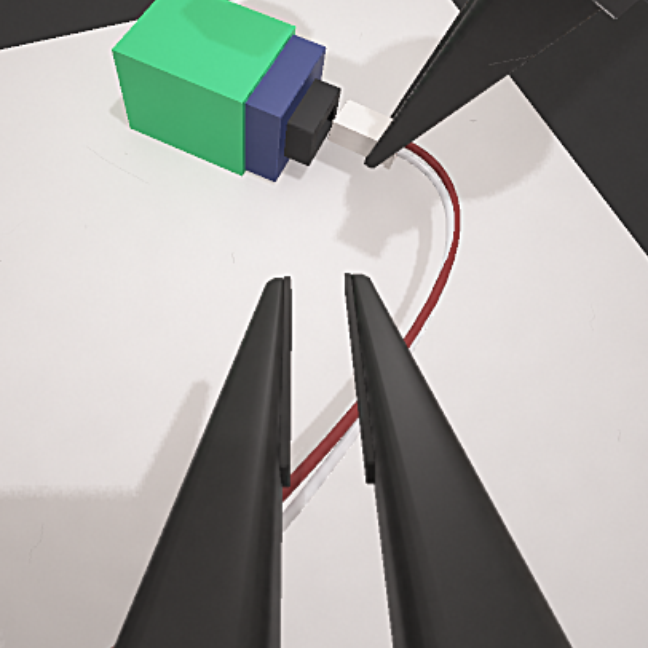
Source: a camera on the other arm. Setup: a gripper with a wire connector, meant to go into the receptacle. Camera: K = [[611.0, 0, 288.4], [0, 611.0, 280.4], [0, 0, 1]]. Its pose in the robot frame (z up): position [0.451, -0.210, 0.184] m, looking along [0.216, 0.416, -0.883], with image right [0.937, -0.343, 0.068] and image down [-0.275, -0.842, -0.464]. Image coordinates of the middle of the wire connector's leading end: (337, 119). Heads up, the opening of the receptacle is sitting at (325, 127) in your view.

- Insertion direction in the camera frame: [-0.90, -0.41, 0.14]
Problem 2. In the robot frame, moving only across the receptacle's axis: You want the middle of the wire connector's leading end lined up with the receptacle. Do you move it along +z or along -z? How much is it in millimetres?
1.7 mm +z
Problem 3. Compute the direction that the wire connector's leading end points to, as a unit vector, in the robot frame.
[-0.69, 0.73, 0.02]
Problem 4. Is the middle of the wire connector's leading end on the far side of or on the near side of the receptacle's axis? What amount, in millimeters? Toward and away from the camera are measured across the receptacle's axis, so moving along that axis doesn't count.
Unclear from this view: probably between 1.0 mm to the far side and 14.0 mm to the far side. I'd look again from closer, or from another side.
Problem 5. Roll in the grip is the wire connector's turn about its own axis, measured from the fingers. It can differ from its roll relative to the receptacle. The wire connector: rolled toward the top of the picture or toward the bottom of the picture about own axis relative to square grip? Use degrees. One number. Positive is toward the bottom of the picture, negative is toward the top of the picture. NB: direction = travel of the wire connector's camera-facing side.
-3
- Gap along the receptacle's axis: 2.0 mm
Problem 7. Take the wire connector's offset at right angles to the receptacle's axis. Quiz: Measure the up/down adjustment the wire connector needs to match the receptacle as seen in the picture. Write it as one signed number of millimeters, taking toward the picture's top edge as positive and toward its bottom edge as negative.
-4.3 mm
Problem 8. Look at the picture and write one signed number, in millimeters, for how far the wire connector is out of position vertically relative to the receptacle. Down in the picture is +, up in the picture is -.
-4.3 mm
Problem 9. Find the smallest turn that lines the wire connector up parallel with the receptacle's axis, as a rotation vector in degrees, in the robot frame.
[-1, -1, 1]
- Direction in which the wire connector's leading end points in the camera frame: [-0.89, -0.43, 0.14]
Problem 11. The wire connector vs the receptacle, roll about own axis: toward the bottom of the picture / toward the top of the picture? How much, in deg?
11° up
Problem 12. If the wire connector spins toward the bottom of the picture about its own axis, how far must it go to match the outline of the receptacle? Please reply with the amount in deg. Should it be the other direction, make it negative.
11
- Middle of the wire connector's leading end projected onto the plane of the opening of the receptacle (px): (332, 117)
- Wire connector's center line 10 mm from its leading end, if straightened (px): (363, 129)
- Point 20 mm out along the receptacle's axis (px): (377, 149)
